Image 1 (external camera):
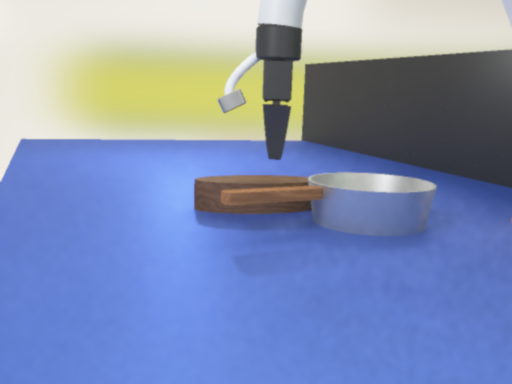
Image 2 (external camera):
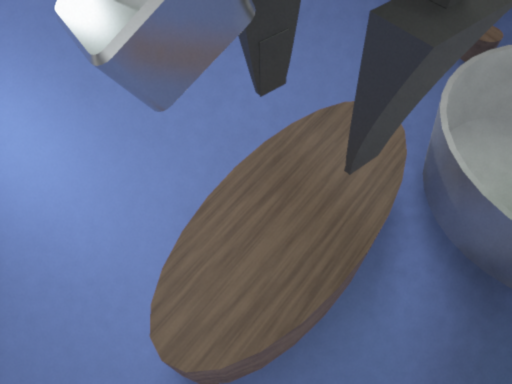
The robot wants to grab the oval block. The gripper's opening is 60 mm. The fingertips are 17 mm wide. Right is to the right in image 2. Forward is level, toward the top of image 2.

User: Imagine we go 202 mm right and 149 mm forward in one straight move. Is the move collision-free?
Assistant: Yes.
